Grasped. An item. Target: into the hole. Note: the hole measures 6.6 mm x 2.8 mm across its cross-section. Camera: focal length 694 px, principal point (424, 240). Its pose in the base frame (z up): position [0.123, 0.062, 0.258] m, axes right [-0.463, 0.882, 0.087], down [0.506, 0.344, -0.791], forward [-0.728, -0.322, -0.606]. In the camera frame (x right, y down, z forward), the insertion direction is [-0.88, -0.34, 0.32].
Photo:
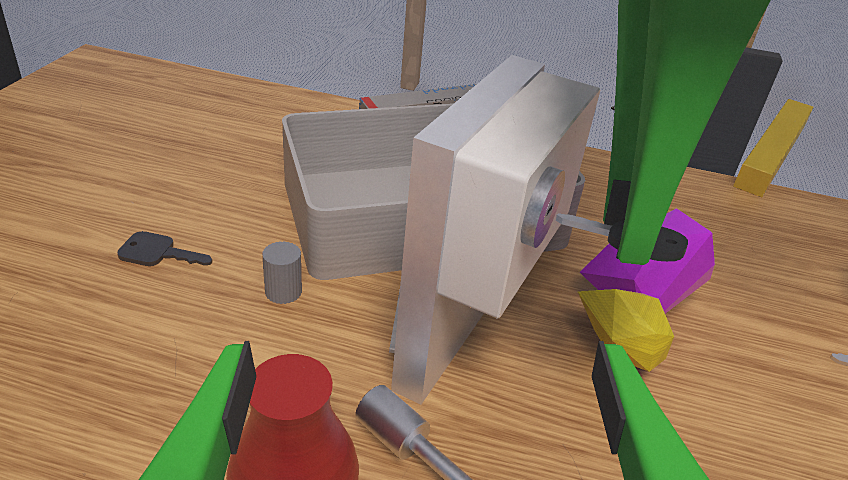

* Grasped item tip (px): (556, 216)
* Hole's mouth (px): (549, 209)
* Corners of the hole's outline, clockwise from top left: (553, 202), (551, 208), (546, 216), (547, 210)
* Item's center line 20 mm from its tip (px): (609, 230)
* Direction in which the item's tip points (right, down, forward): [-0.88, -0.26, 0.39]
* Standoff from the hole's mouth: 3.3 mm
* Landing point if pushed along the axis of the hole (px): (548, 214)
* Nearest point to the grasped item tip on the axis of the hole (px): (558, 212)
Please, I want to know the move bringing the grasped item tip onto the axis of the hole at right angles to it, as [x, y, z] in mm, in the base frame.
[0.0, 0.0, 2.0]
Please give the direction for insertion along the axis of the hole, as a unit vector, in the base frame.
[0.00, -1.00, 0.00]
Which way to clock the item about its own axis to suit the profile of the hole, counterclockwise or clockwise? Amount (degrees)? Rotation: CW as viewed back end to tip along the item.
Hard to tell from this view: probably between 4° clockwise and 25° counterclockwise. A closer look or another angle would help.
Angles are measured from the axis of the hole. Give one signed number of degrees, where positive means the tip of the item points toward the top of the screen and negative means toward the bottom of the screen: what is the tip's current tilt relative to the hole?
-5
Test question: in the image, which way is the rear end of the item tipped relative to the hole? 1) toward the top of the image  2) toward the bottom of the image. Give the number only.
1
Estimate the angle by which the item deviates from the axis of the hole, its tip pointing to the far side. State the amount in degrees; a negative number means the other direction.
4
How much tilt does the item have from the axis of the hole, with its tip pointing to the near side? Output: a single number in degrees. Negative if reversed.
-4
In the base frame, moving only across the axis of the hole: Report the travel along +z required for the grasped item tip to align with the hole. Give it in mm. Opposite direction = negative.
2.0
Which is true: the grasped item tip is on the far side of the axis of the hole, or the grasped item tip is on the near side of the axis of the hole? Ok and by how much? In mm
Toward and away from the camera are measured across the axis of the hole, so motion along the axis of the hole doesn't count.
1.1 mm to the far side
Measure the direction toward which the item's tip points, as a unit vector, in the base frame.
[0.00, -0.99, -0.11]
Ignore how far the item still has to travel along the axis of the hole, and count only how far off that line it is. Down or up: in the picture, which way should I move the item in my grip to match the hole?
up
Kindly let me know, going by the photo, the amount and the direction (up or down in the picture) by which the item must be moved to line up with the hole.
Up, 1.7 mm
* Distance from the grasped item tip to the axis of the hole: 2.0 mm
